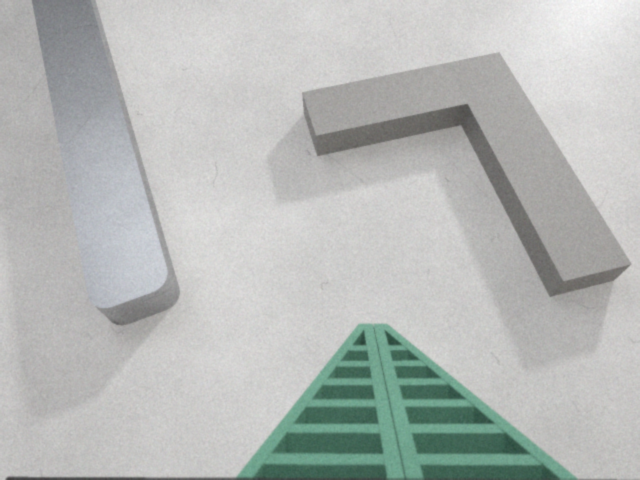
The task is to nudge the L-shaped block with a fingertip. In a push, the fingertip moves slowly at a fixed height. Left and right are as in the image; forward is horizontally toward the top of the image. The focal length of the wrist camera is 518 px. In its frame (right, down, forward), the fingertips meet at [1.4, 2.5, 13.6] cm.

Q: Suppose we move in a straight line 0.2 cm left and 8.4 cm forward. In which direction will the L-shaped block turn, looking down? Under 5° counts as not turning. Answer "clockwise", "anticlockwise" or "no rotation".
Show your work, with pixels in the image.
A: The push goes from [372, 336] to [353, 101].
In the image, it goes mostly up.
The center of mass is at [467, 140].
The push's line passes left of the center of mass.
Pushing up, left of the center of mass, turns it clockwise.
Answer: clockwise

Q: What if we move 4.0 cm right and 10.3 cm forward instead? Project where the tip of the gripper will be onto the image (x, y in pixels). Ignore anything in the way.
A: [470, 60]

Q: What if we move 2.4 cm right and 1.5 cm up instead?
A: [479, 313]
